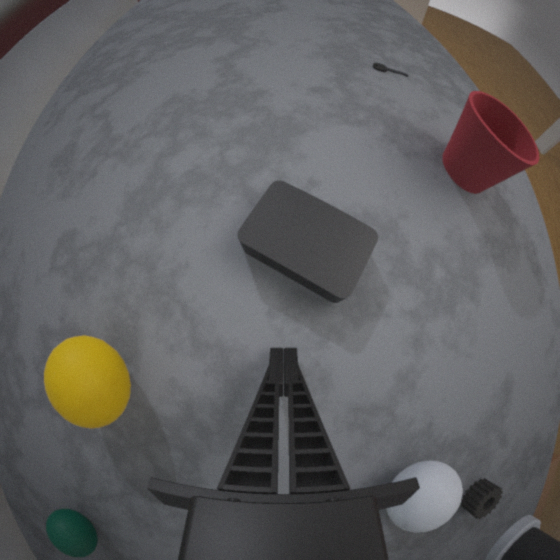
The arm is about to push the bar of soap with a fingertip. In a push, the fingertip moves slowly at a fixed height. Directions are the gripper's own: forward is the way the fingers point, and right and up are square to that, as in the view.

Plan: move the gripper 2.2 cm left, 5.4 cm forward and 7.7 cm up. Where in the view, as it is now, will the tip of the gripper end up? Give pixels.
(252, 221)

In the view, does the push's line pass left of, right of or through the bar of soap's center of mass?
Left of it

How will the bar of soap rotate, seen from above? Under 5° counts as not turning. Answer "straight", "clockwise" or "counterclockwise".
clockwise
